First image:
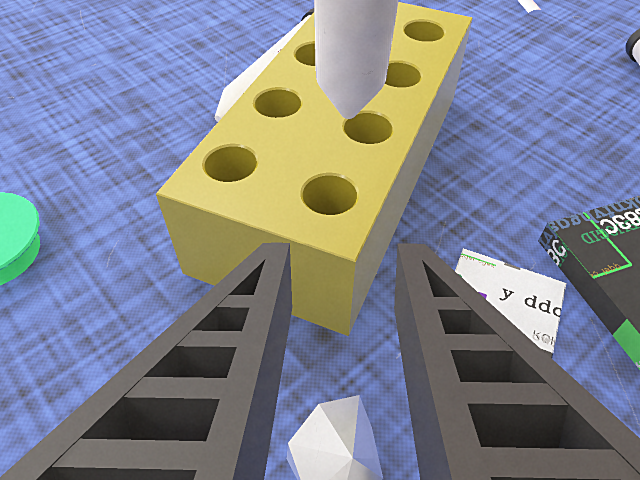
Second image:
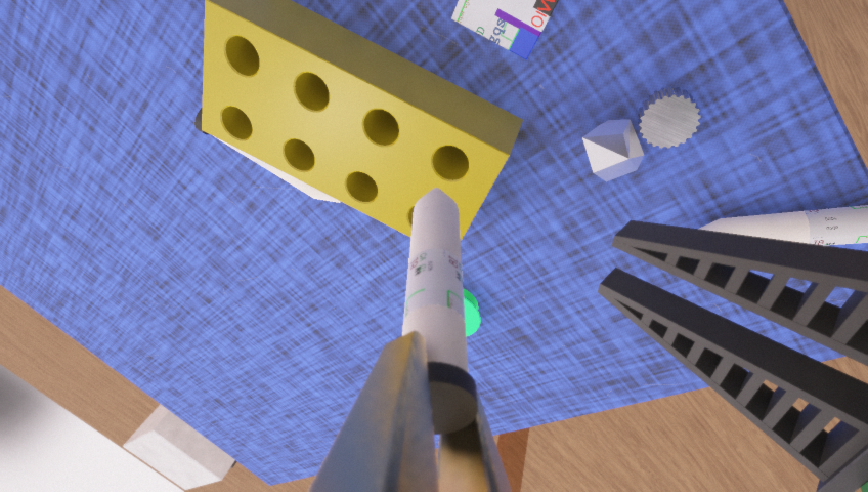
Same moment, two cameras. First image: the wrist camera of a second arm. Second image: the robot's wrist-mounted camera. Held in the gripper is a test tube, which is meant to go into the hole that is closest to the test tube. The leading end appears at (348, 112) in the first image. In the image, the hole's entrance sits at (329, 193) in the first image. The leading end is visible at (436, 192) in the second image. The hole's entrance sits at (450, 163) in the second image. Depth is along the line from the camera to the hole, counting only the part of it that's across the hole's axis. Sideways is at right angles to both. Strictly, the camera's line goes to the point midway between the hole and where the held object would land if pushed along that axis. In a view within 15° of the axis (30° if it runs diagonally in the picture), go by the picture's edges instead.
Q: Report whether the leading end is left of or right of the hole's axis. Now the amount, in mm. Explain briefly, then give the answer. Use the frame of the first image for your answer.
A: Leading end at (348, 112), hole at (329, 193)
Gap along the axis ≈ 42.0 mm
Pushed straight in, it lands at (343, 201)
Its miss has a component of 13.9 px right
Scale that way ≈ 2.59 px/mm
Offset = 13.9 / 2.59 = 5.4 mm
Answer: 5.4 mm right

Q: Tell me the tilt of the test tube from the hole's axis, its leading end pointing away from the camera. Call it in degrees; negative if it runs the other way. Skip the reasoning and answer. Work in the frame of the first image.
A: 16

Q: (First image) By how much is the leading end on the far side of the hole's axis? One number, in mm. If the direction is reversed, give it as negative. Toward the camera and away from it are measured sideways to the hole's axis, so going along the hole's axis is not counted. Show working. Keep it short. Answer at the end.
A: The first image: leading end at (348, 112), hole at (329, 193)
The second image: leading end at (436, 192), hole at (450, 163)
Let g be the gap along the axis, d the offset away from the first image's camera, and s the offset to the right in the first image
s ≈ 5.4 mm
In the first image it looks 26.1 mm out along the axis: 0.7 g + 0.72 d - 0.01 s = 26.1
In the second image it looks 1.5 mm across the axis (right is positive): -0.9 d - 0.44 s = 1.5
Solving: g = 41.8 mm, d = -4.3 mm
Answer: -4.3

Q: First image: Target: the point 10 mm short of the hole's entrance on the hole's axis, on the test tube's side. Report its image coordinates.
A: (330, 174)

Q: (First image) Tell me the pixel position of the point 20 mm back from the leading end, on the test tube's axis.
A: (351, 69)

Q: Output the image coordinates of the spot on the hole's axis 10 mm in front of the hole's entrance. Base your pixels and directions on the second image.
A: (445, 171)

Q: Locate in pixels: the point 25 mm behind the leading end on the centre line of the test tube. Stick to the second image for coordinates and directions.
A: (435, 221)

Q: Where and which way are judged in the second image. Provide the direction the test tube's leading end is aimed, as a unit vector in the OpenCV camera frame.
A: [0.01, -0.60, 0.80]

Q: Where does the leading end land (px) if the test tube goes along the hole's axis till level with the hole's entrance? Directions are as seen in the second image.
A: (457, 156)

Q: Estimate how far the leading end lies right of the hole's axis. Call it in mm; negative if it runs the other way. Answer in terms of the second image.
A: 1.5
